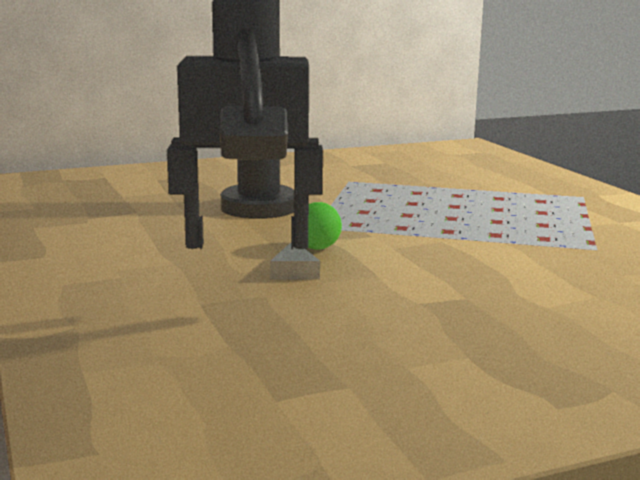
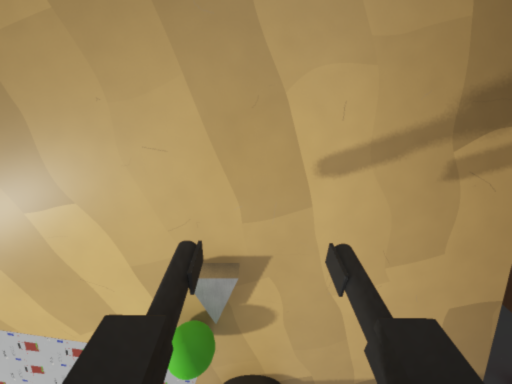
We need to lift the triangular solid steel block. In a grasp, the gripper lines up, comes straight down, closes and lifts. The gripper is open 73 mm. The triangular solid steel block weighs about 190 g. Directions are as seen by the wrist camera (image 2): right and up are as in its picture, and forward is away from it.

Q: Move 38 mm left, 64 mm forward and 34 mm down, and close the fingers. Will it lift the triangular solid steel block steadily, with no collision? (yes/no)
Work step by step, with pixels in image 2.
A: Open fingertips: (177, 270) and (261, 272)
Their height above the table: 10 mm
Way in: clear.
The fingers overlap it by 8 mm from their tips.
Width at the pads: 45 mm
Once gripped, the pads press on it head-on.
Weight: about 190 g
Center of mass: (214, 286), 18 mm horizontally from the middle of where it's gripped
The pads can hold that.
Answer: yes
